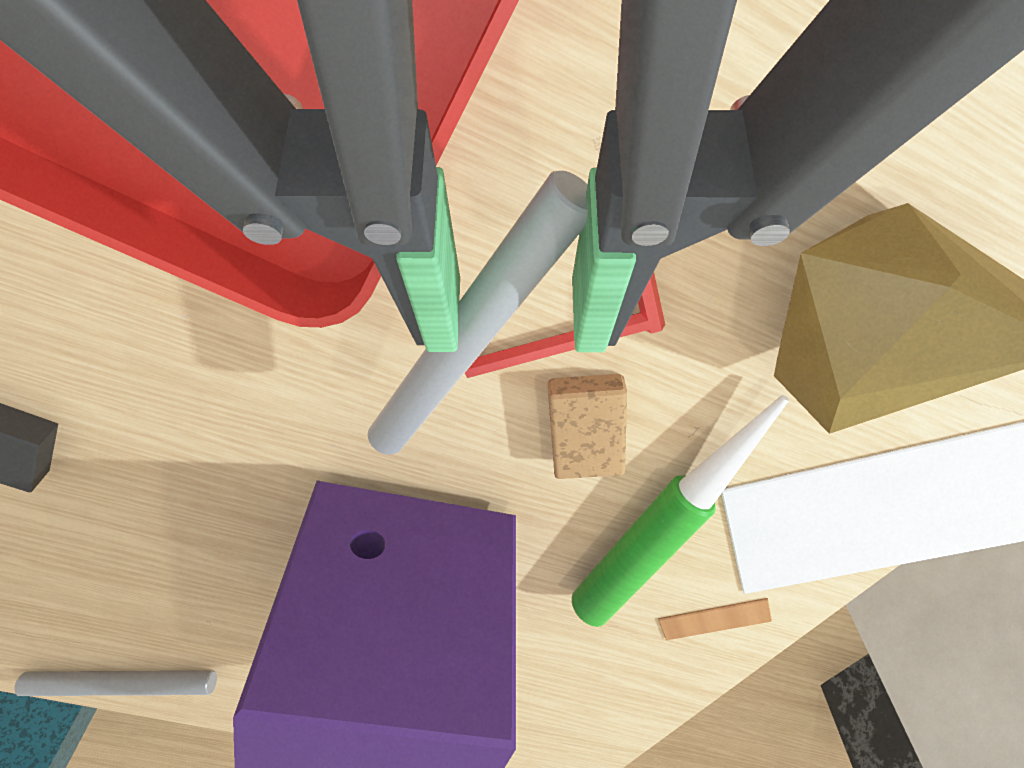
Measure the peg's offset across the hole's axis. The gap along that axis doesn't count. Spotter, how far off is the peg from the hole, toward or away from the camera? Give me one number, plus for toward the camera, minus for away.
-2.0 mm
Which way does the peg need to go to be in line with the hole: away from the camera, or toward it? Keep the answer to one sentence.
It needs to go toward the camera.
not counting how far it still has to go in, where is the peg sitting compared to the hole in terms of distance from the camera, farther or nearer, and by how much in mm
farther, 2.0 mm
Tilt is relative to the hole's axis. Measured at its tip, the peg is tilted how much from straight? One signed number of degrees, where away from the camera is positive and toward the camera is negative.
+13°
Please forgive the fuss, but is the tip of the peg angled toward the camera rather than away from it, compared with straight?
No
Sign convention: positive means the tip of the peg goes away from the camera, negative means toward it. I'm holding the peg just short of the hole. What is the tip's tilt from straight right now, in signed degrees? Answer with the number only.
13
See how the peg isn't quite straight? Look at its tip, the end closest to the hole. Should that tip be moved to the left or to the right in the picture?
Right
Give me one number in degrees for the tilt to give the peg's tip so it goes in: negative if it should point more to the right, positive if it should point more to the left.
-15°
